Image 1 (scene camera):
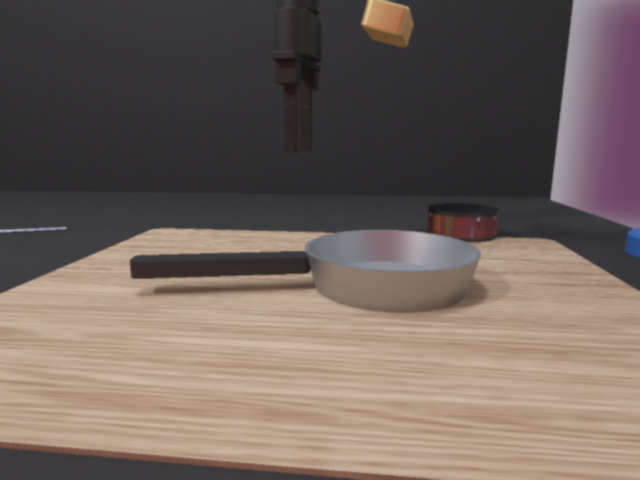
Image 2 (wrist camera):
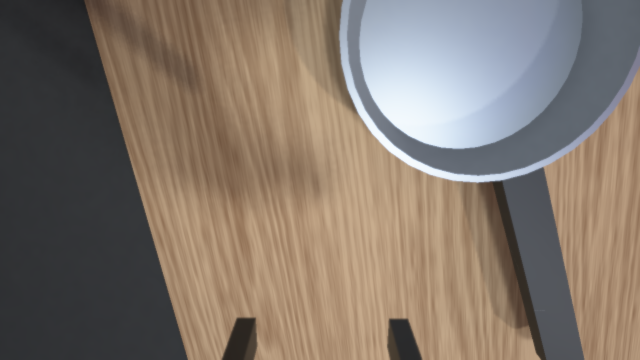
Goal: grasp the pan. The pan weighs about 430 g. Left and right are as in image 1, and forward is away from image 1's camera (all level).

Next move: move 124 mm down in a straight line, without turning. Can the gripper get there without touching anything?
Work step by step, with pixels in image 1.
Path of the gripper's tip: (298, 152) to (299, 268)
Height above the table: 108 mm to -17 mm
After 108 mm, a finger hits the table at (288, 259).
Answer: No.
